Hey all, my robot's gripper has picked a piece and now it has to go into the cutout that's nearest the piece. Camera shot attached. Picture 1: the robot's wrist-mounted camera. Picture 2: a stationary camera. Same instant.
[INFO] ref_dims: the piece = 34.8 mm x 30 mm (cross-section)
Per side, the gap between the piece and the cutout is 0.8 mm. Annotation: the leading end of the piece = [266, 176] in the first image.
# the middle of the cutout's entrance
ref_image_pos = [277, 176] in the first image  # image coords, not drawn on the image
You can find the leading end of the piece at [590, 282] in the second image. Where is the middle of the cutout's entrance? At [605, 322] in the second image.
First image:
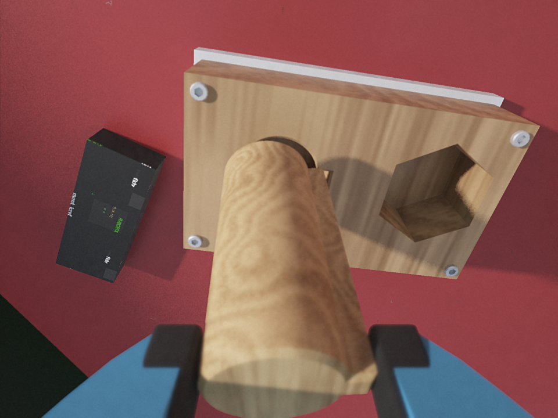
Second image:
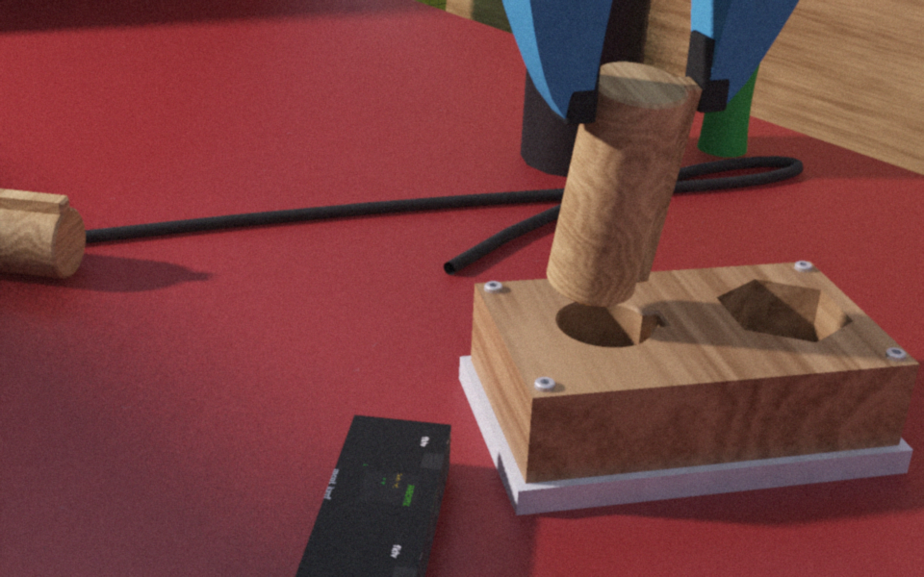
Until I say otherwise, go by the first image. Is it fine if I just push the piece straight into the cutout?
No. Tilt the piece's rear end 3° left and 9° to the near side, pivoting on its tip. Twist it 8° clockwise, as seen from its rear end. Move the piece 4.1 mm right and 6.0 mm to the far side. Then guide it straight in.
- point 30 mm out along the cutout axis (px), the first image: [277, 216]
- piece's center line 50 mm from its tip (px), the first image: [271, 291]
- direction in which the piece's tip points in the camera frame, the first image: [-0.05, -0.64, 0.77]
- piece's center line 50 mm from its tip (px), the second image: [622, 151]
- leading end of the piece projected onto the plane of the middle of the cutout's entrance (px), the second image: [586, 315]
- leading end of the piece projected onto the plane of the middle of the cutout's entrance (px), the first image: [267, 162]
